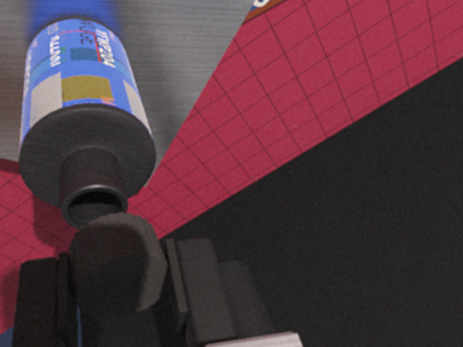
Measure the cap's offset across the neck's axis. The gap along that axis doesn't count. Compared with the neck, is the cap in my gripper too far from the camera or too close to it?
It's too far from the camera.
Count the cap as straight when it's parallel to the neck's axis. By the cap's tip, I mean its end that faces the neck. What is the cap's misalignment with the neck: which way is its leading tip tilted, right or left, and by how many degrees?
Left, 5 degrees
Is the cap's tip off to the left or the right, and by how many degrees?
The left, 5°
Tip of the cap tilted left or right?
Left
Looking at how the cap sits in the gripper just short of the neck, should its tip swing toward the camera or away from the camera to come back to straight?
Its tip should swing 4° toward the camera.
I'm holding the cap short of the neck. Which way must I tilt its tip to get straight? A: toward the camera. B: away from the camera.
A
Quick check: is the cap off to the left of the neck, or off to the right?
It's off to the right.
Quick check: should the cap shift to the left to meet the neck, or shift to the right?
It should shift to the left.
